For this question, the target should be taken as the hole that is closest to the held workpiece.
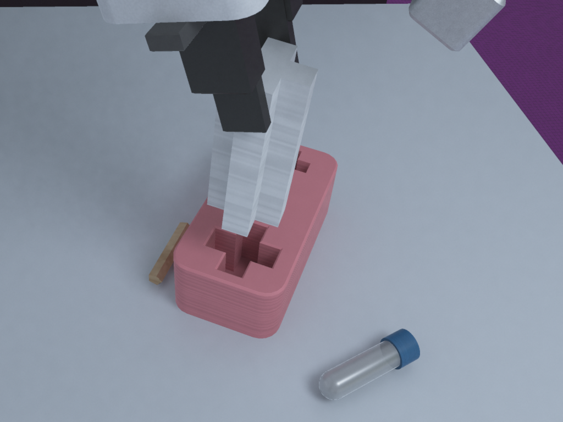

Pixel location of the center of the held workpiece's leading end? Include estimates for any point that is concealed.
(246, 206)
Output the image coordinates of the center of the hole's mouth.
(243, 246)
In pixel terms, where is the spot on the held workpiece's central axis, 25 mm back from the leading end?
(252, 173)
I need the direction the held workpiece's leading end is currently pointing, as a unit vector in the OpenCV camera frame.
[-0.15, 0.67, 0.73]
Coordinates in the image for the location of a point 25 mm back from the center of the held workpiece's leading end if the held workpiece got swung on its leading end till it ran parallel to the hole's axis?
(249, 172)
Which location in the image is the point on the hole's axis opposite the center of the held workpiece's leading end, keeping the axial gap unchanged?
(245, 211)
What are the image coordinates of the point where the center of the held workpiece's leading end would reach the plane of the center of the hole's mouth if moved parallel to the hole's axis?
(243, 241)
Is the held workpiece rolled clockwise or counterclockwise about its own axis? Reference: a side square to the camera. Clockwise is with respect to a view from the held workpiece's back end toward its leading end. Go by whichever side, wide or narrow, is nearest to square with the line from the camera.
Clockwise
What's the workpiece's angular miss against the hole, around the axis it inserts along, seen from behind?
3 degrees counterclockwise
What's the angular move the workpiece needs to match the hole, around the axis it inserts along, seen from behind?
3 degrees clockwise
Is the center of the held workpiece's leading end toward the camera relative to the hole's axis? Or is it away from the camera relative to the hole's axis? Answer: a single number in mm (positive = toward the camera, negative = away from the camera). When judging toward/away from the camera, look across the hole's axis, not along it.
-3
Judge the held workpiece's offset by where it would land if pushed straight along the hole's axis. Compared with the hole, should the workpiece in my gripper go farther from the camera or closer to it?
It should go closer to the camera.
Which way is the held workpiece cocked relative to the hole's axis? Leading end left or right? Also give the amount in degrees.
3° left
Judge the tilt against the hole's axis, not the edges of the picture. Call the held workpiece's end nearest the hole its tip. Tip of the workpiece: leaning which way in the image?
Left
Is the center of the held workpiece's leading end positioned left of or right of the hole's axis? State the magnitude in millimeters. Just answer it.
0 mm
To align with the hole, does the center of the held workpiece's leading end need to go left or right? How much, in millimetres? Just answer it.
0 mm
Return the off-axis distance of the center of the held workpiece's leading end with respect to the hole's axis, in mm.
3
